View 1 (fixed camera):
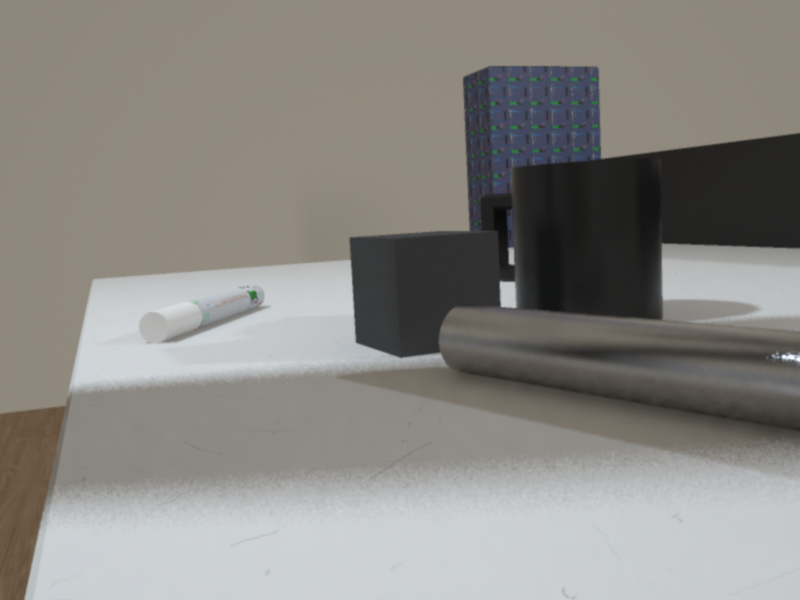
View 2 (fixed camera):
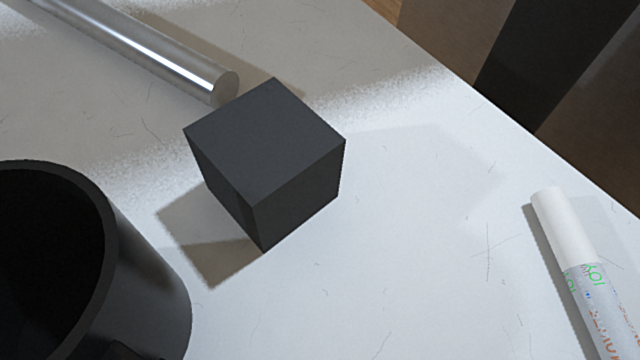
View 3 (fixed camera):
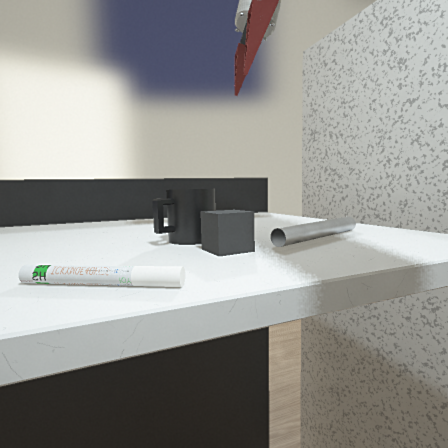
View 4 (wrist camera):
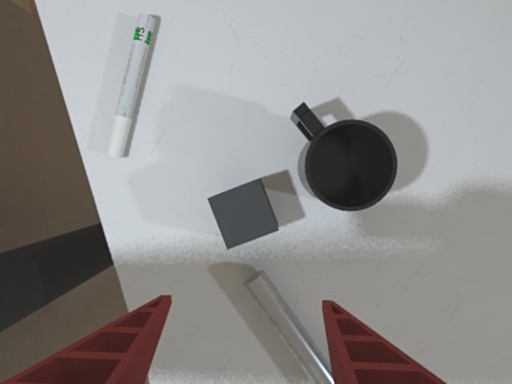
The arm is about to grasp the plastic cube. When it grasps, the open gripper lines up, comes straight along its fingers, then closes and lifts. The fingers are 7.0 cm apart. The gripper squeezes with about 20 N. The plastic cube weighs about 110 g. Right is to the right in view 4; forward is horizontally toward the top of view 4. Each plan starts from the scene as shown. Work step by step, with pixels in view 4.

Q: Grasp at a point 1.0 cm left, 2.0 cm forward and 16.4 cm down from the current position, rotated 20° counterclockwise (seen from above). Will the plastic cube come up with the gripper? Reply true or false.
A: Open fingertips: [210, 227] and [283, 203]
Their height above the table: 4.0 cm
Way in: clear.
The fingers overlap it by 1.0 cm from their tips.
Width at the pads: 4.9 cm
Once gripped, the pads press on it head-on.
Weight: about 110 g
Center of mass: [244, 211]
The pads can hold that.
Answer: true

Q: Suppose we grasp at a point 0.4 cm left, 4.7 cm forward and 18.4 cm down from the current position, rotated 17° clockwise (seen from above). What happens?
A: Open fingertips: [220, 173] and [289, 196]
Their height above the table: 2.0 cm
Way in: clear.
The fingers overlap it by 3.1 cm from their tips.
They meet a corner or a slope.
That's too steep for friction to hold.
Answer: It slips out as the fingers close.
